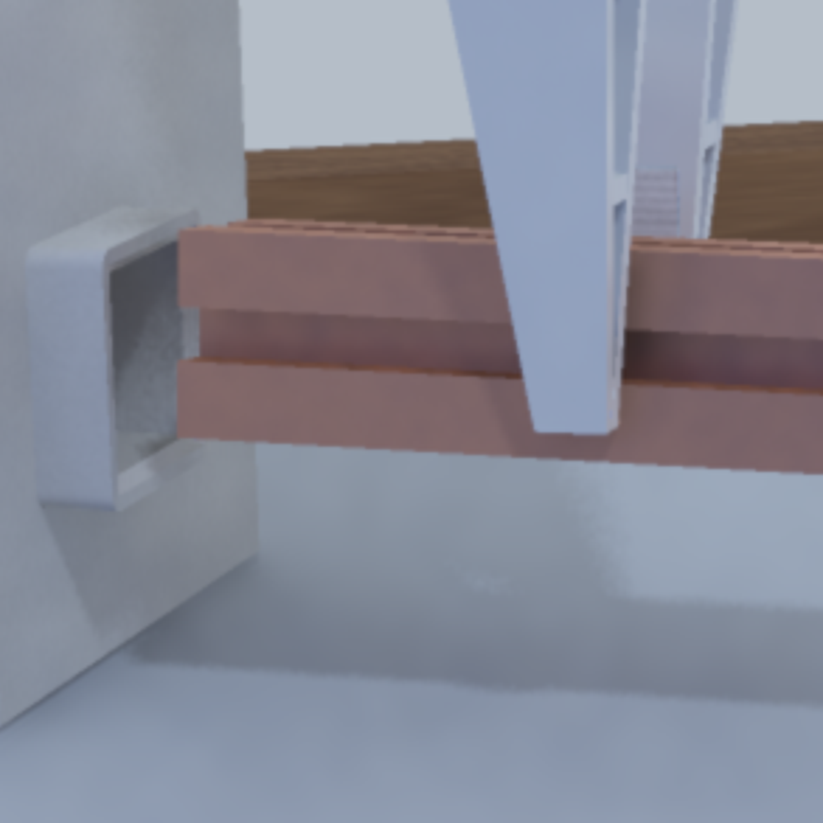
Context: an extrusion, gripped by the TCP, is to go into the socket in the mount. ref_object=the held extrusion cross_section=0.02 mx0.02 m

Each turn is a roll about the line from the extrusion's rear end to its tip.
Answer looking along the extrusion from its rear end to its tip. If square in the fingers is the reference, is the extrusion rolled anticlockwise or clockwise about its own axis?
Clockwise

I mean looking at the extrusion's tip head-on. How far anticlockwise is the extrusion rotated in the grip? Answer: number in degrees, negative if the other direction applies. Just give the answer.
6.8

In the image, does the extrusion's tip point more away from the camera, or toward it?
Away

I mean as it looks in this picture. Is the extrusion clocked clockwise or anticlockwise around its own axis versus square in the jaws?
Clockwise

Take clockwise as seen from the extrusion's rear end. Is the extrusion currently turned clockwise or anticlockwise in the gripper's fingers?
Clockwise
